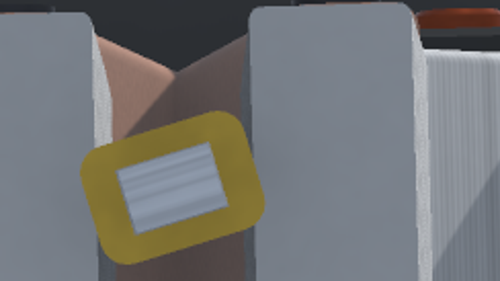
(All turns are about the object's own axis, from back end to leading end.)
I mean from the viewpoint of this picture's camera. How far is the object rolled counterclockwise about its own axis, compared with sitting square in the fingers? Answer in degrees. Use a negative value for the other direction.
+16
